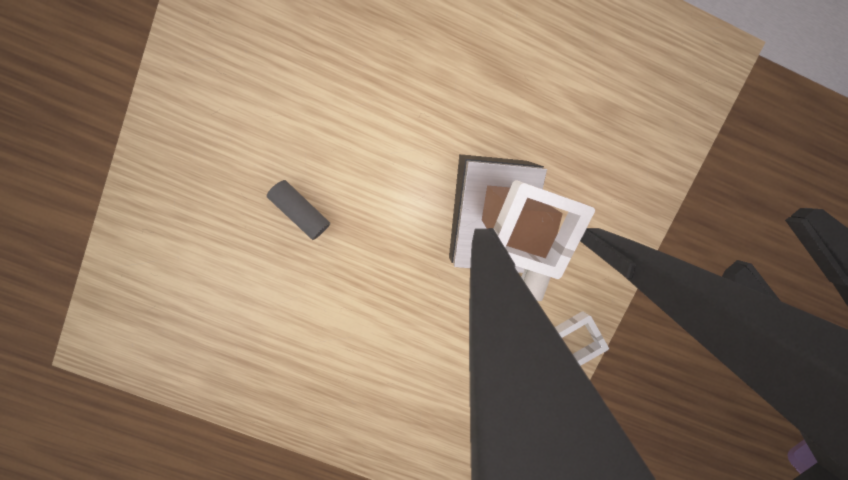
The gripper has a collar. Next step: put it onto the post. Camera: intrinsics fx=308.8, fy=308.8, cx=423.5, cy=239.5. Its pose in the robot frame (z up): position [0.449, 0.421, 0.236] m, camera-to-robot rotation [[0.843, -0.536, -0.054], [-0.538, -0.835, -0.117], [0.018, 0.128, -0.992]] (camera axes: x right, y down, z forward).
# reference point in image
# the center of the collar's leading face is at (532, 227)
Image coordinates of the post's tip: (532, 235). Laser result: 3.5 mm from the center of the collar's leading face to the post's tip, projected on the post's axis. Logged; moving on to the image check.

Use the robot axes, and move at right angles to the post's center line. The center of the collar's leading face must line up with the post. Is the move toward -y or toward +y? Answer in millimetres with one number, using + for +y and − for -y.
-4.9
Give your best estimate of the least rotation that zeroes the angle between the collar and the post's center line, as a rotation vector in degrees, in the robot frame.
[2, -2, 0]
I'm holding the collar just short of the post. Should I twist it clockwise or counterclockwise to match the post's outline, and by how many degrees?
Counterclockwise, 13 degrees.
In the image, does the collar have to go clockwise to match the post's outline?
No.
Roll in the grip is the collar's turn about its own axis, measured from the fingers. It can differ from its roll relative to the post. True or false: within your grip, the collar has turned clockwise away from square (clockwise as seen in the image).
True
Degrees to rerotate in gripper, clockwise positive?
-19°
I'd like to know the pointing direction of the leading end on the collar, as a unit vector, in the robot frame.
[0.10, 0.15, -0.98]
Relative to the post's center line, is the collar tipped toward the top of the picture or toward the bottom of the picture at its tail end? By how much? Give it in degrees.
up, 2°
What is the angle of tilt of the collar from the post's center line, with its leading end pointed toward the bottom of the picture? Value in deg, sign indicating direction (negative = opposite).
2
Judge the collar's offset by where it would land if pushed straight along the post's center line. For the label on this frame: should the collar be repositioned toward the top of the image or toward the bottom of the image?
Bottom
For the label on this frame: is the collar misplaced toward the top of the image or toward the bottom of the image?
Top
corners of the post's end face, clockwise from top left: (512, 208), (562, 213), (551, 259), (503, 255)
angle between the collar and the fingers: 4°
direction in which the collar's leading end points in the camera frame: [-0.01, -0.30, 0.95]
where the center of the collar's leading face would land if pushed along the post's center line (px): (530, 224)
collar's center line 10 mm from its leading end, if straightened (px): (541, 234)
